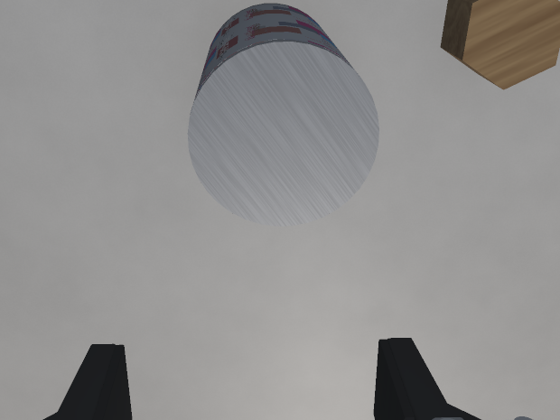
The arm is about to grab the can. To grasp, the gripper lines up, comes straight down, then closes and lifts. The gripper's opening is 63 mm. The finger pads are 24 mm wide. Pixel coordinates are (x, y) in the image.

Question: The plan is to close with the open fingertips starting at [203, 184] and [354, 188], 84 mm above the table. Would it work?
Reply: No.
